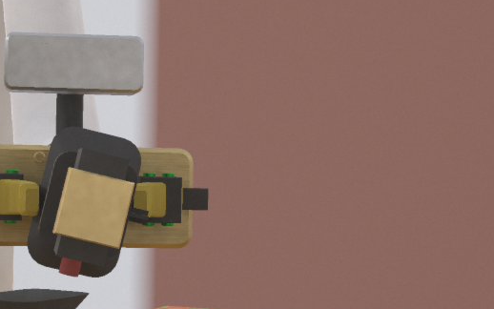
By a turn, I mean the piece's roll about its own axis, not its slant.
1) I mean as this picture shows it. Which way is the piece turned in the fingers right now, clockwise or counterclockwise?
clockwise
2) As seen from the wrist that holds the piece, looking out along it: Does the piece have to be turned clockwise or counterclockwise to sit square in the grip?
clockwise
